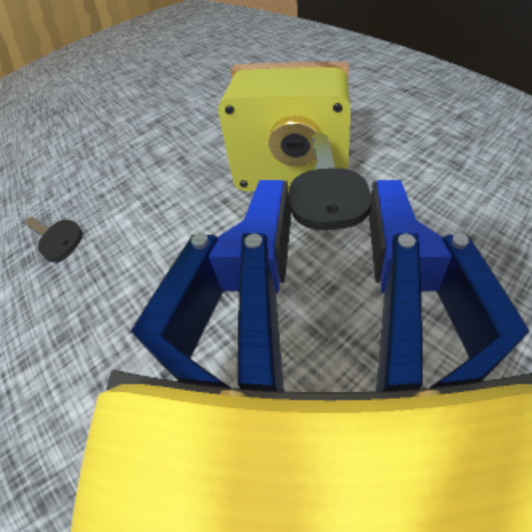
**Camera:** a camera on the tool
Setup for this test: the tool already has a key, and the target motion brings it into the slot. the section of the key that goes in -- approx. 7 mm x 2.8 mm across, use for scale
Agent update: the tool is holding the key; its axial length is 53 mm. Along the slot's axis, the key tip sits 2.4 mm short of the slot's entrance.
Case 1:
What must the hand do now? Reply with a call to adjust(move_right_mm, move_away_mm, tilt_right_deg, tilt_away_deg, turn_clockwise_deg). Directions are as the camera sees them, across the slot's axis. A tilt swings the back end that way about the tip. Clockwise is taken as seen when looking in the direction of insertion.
adjust(-9.6, 8.2, -6, 3, 0)
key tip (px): [318, 135]
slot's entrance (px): [295, 145]
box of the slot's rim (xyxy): [286, 142, 304, 148]
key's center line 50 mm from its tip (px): [333, 218]
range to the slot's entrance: 16.0 cm
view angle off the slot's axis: 36°
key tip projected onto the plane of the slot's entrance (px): [318, 132]
